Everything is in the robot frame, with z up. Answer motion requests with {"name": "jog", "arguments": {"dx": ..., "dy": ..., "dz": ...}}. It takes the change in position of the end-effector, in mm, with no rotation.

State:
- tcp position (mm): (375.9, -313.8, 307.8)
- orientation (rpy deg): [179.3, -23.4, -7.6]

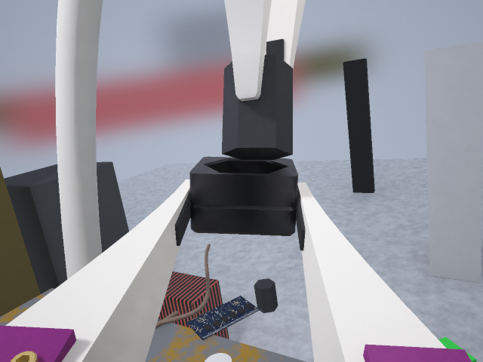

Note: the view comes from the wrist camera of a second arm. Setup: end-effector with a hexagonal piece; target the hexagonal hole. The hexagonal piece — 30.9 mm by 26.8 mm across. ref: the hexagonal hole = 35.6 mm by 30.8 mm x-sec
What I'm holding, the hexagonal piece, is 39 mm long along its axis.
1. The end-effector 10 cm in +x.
{"name": "jog", "arguments": {"dx": 100.0, "dy": 0.0, "dz": 0.0}}
